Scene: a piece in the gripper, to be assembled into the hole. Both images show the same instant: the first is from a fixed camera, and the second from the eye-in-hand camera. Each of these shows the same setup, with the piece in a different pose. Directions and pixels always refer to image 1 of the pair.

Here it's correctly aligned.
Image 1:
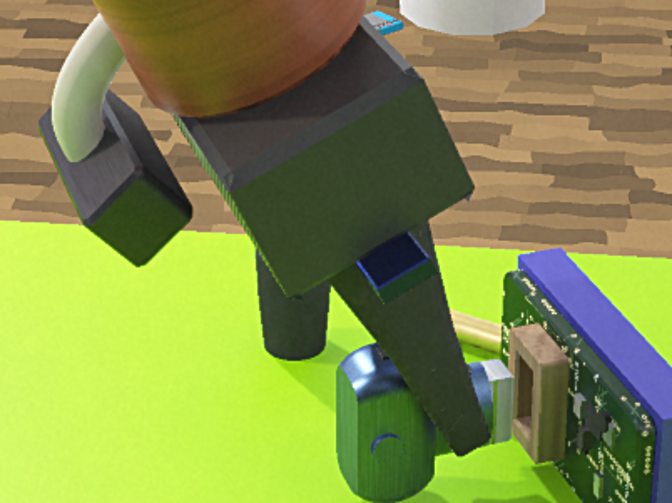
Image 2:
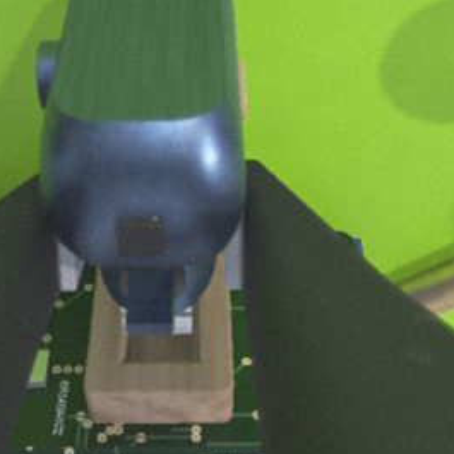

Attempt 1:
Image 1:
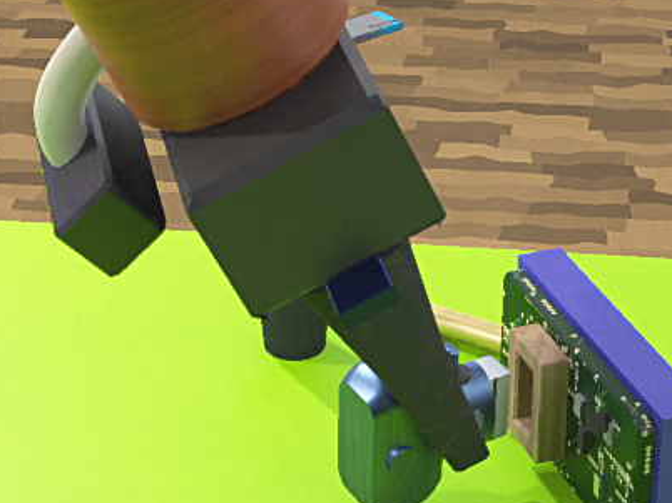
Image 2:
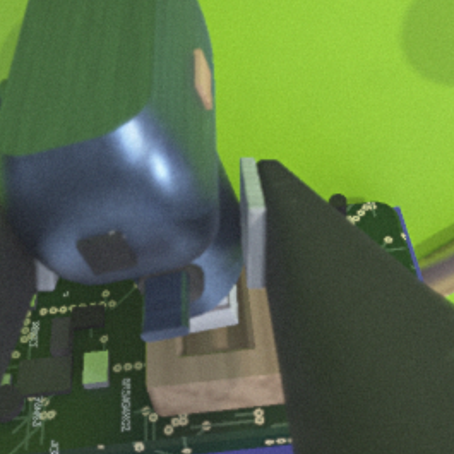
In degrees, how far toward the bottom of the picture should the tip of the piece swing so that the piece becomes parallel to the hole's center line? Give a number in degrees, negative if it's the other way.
7
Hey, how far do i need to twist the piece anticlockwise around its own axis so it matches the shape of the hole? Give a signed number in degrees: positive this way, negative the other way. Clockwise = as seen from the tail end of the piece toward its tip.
3
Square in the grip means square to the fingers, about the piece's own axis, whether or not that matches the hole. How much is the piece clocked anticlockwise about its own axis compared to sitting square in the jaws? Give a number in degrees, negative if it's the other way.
0
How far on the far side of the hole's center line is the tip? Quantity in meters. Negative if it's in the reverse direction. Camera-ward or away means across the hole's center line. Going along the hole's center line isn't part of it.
-0.0014
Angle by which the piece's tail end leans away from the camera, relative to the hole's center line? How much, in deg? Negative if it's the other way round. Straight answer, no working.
-9
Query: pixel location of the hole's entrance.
(522, 396)
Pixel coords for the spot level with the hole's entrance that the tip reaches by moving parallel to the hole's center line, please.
(523, 390)
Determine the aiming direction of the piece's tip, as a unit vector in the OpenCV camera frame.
[0.87, -0.24, 0.43]
